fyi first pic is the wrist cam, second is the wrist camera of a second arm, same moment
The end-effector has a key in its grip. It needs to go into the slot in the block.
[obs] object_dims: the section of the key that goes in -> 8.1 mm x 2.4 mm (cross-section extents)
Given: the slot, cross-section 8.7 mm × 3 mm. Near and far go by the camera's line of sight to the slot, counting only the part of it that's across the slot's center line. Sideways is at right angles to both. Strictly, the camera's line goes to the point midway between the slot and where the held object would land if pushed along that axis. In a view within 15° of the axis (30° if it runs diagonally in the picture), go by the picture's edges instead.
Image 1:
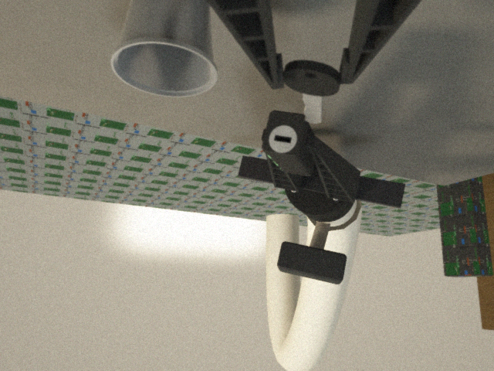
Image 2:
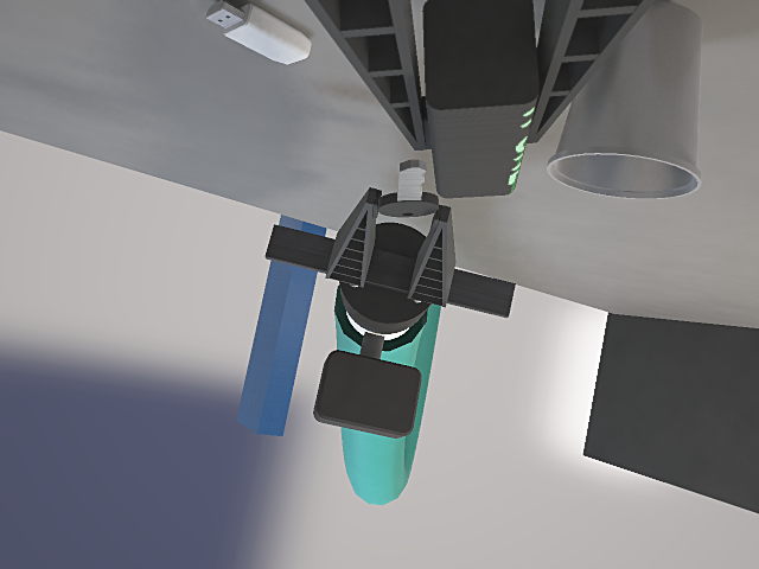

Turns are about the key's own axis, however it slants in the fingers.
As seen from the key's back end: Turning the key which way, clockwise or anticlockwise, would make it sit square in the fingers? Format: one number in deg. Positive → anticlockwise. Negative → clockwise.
15.3

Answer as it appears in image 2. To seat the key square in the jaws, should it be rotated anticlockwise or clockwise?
clockwise
